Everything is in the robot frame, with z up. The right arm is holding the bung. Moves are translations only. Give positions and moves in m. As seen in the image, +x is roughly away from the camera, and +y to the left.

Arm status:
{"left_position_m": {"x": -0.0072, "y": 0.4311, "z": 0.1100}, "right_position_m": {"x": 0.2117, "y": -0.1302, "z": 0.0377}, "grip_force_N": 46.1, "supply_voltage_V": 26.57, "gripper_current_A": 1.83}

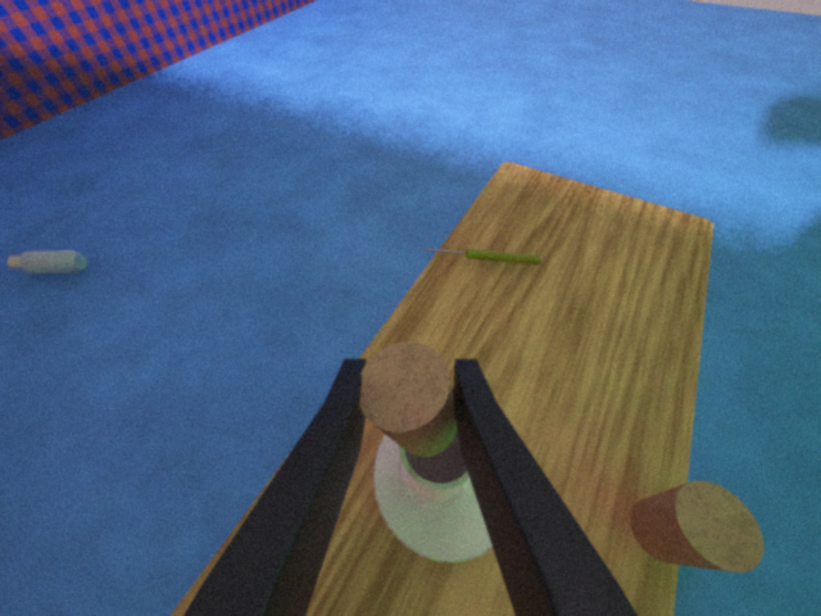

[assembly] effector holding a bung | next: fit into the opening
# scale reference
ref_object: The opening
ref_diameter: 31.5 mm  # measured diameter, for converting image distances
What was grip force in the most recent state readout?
46.1 N
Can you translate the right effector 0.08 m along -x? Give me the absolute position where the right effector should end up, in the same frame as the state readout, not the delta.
{"x": 0.1317, "y": -0.1302, "z": 0.0377}
